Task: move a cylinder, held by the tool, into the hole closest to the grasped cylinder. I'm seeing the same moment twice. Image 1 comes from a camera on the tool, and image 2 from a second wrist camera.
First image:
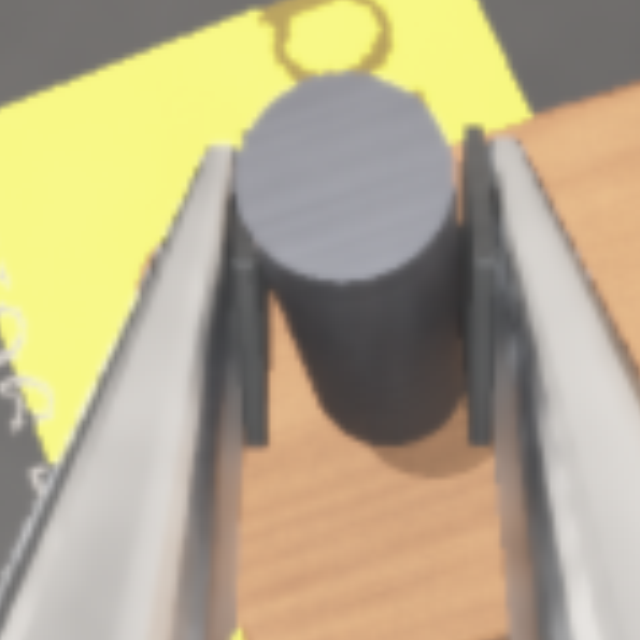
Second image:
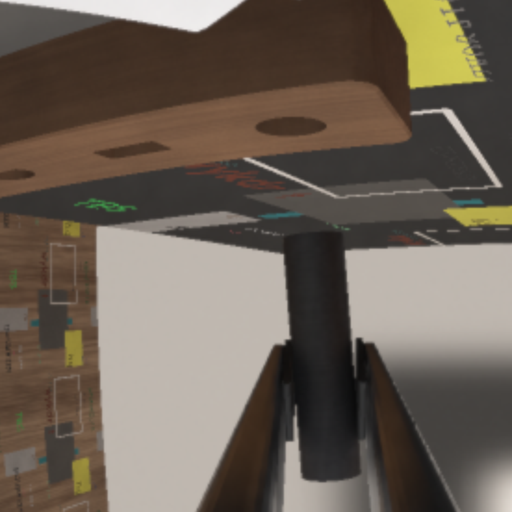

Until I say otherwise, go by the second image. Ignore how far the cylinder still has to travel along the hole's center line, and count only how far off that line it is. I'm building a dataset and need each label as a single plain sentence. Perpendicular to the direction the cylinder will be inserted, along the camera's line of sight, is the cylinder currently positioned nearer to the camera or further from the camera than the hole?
It is positioned nearer to the camera.

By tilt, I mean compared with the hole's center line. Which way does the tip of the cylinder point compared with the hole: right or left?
Left

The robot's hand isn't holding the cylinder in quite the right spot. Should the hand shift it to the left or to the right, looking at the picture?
It should shift it to the left.
